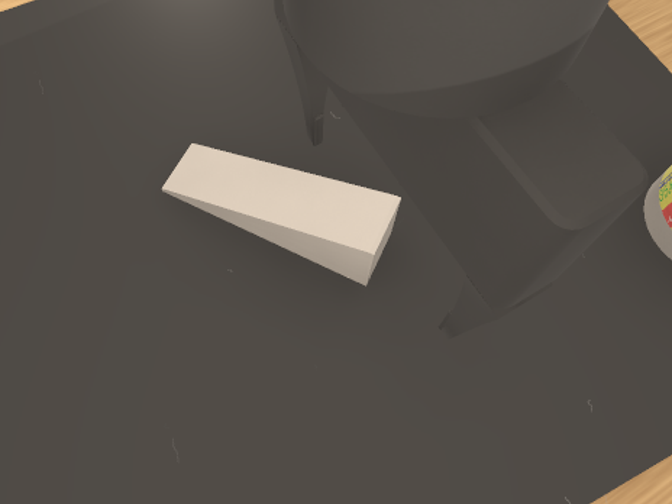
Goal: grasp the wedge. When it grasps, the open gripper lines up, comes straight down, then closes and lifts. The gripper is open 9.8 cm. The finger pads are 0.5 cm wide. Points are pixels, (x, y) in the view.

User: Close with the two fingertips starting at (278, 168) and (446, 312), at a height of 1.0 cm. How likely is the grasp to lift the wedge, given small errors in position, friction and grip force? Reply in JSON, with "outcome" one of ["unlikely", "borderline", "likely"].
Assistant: {"outcome": "unlikely"}
